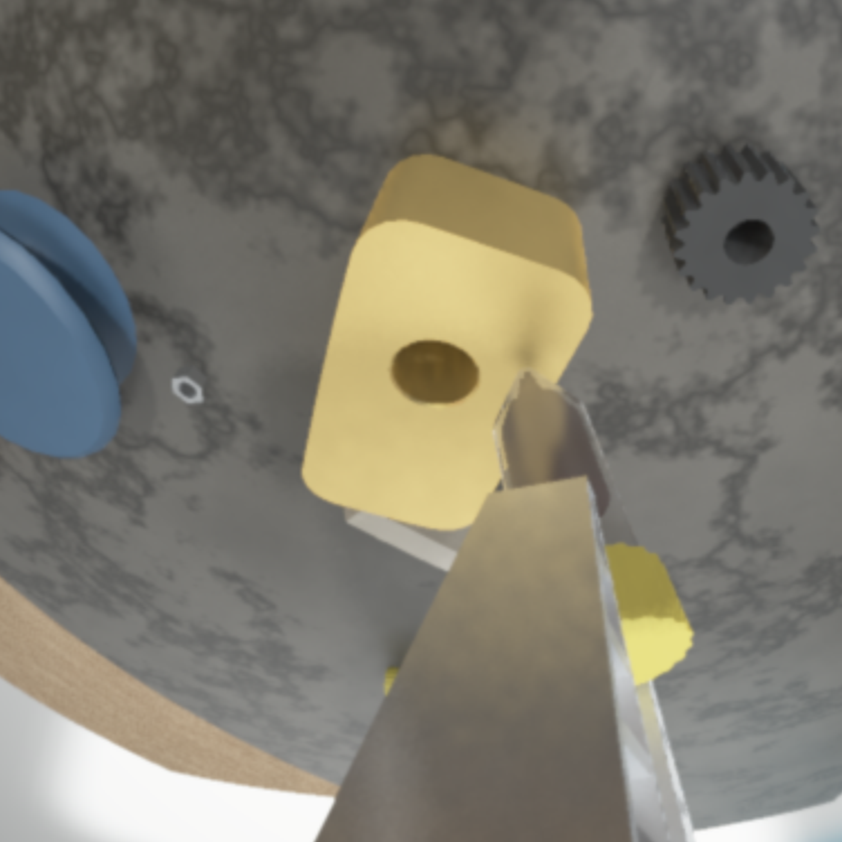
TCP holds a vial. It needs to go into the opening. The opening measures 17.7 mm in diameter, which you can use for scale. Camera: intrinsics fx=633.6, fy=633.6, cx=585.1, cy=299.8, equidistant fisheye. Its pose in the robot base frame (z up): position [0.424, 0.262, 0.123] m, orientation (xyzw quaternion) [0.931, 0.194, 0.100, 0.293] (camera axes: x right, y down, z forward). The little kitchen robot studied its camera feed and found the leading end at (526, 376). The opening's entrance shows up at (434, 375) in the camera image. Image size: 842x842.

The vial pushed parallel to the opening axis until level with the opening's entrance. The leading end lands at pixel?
(526, 366)
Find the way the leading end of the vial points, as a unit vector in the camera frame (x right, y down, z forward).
[-0.24, -0.49, 0.84]
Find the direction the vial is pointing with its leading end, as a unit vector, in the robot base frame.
[-0.12, -0.16, -0.98]
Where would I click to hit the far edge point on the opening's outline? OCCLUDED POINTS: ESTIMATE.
(434, 406)
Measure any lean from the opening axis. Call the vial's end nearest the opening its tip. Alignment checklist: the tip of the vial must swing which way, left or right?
right
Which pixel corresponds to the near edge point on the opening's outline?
(435, 342)
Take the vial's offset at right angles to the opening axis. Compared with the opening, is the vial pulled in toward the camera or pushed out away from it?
Pulled in
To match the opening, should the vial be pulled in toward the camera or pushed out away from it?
Pushed out
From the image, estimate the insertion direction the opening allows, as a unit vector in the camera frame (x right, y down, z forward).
[-0.07, -0.58, 0.81]
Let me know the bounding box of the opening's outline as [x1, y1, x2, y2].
[391, 341, 477, 406]
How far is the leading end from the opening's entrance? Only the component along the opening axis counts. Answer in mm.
3.0 mm
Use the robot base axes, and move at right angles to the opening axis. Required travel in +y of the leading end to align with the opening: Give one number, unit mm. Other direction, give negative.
-9.4
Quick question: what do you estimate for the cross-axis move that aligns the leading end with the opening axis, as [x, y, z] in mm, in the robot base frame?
[-16.4, -9.4, 0.0]
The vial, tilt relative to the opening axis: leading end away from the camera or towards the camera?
away
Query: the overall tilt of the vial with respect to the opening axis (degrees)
11°
